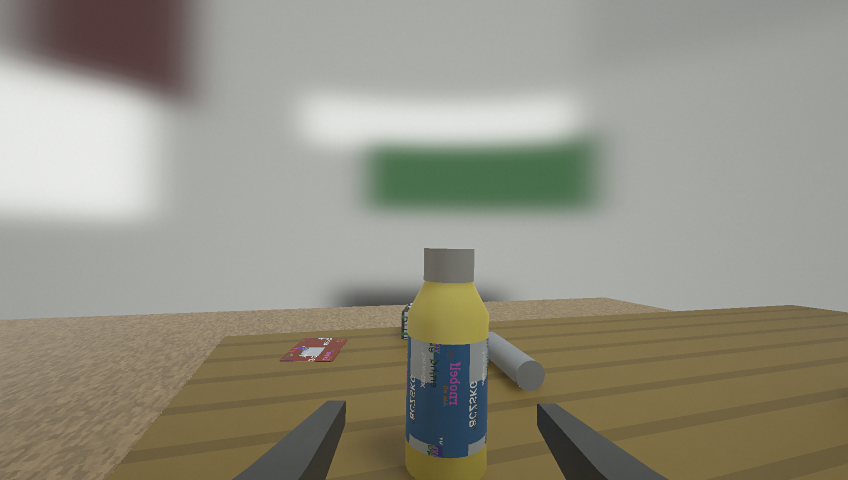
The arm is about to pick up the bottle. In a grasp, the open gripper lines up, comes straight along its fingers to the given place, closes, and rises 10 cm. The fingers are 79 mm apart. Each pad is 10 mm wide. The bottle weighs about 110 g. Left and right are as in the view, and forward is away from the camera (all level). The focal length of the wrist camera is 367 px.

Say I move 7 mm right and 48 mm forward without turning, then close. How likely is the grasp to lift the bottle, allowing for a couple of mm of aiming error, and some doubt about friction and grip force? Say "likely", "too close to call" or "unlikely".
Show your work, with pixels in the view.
Open fingertips: (376, 369) and (521, 372)
Their height above the table: 52 mm
Way in: clear.
The fingers overlap it by 17 mm from their tips.
Width at the pads: 42 mm
Once gripped, the pads press on it about 15° from head-on.
Weight: about 110 g
Center of mass: (447, 368)
The pads can hold that.
Answer: likely
